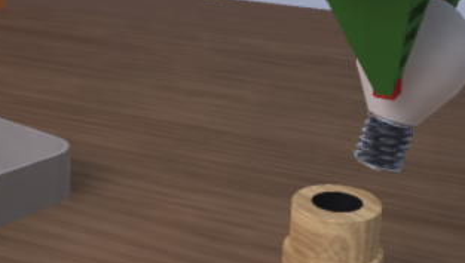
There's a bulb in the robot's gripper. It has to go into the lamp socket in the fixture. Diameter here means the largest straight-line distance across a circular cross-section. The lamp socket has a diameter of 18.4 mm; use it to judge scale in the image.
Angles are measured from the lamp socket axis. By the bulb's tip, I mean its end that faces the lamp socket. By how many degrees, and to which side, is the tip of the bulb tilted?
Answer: 12.5° to the left
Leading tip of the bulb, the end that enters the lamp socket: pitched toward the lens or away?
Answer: Toward the lens
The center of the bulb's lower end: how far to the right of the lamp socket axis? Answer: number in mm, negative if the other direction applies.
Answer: 12
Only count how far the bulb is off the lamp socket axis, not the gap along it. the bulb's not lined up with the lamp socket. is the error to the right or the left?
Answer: to the right
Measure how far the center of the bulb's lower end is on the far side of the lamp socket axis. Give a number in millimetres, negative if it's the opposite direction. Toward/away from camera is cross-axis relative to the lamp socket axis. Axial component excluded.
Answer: -8
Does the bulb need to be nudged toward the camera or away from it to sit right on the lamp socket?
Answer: Away from it
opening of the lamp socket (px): [337, 201]
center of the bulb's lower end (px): [376, 164]
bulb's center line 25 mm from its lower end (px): [400, 93]
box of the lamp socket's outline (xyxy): [311, 191, 363, 212]
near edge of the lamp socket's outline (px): [335, 212]
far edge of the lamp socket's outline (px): [338, 191]
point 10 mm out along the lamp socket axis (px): [339, 175]
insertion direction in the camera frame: [-0.05, 0.95, 0.32]
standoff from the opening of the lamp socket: 19 mm
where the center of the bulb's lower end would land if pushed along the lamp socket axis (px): [371, 215]
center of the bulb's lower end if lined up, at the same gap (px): [341, 152]
